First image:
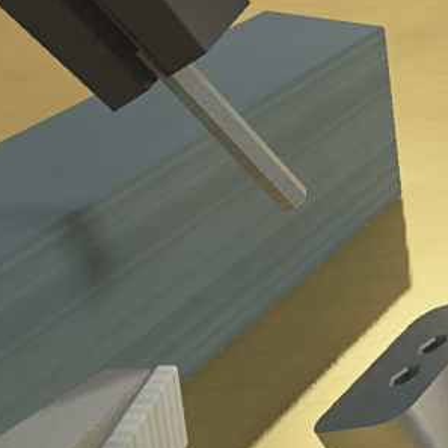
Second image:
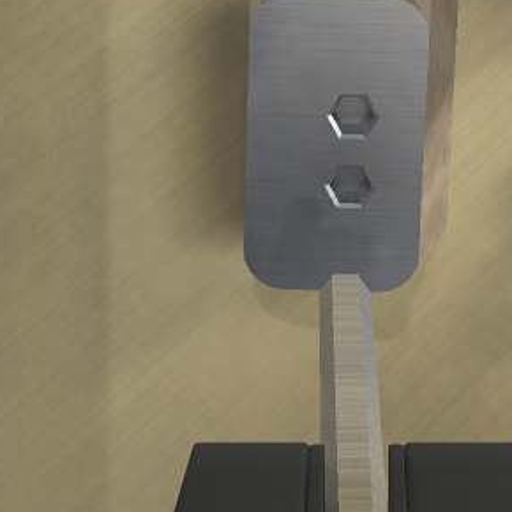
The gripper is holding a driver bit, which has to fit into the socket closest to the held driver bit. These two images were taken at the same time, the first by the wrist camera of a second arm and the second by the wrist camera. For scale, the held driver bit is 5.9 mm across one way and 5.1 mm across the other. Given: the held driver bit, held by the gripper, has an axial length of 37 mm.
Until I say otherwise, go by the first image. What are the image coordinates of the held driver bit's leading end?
(296, 201)

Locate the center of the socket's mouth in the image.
(404, 375)

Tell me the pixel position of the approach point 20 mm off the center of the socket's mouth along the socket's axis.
(353, 290)

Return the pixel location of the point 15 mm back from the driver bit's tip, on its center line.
(241, 141)

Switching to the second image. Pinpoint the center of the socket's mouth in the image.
(350, 186)

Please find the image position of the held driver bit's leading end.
(344, 290)

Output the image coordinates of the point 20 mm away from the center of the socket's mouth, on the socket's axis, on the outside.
(351, 232)

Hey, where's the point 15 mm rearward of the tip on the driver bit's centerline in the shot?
(349, 389)

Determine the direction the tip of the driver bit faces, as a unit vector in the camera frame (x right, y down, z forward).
[-0.04, -0.42, 0.91]

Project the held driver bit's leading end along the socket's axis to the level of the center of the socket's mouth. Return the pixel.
(344, 185)

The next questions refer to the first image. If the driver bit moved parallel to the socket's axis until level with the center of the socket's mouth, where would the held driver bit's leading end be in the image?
(402, 375)

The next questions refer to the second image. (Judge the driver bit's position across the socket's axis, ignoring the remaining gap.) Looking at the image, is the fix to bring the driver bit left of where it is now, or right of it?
The fix is to bring it right.

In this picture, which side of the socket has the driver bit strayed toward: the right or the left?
It has strayed toward the left.

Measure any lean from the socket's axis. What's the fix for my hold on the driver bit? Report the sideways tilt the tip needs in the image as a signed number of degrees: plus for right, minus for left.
2°

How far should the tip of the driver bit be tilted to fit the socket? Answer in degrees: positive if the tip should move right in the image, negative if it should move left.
+2°

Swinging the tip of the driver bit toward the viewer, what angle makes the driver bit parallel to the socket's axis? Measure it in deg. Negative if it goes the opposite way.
-17

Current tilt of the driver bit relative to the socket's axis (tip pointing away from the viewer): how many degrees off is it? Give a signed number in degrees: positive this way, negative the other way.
-17

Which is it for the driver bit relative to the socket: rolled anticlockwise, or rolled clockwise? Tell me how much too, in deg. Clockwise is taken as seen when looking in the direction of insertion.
2 degrees anticlockwise

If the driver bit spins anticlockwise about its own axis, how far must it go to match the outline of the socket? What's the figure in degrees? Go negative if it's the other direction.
-2

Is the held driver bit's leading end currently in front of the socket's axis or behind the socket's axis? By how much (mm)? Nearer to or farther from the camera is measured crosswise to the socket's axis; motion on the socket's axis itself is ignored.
0.1 mm in front

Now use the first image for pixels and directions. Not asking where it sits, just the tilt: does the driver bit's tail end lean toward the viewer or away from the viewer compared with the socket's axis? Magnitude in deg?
13 degrees toward
